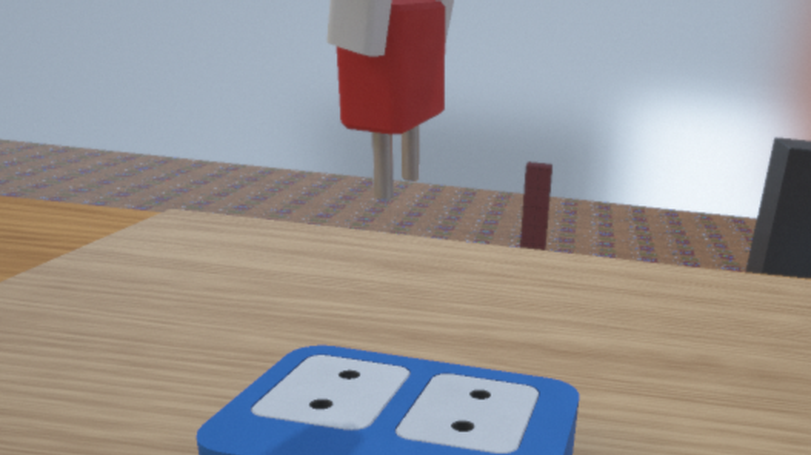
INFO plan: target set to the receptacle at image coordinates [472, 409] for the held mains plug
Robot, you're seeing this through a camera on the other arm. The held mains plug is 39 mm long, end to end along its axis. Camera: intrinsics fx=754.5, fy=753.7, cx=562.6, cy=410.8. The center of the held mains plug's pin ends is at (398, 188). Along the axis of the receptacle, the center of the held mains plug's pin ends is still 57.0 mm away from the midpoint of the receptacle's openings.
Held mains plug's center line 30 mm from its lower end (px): (394, 49)
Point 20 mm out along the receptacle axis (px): (474, 341)
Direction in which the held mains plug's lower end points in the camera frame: [-0.09, 0.86, 0.51]
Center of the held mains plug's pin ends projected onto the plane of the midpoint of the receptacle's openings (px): (399, 401)
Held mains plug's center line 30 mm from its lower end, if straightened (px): (396, 49)
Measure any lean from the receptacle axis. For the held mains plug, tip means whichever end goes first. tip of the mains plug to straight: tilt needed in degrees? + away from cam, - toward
-2°
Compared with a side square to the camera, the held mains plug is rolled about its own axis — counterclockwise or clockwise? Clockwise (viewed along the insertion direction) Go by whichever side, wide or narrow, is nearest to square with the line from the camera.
Clockwise
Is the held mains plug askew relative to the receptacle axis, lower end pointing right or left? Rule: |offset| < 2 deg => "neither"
neither
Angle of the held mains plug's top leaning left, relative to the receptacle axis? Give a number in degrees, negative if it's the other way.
1
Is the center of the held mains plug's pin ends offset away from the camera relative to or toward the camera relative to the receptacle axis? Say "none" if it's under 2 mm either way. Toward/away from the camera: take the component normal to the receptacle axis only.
Away
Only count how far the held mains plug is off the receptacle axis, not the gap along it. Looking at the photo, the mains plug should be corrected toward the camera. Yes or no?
Yes
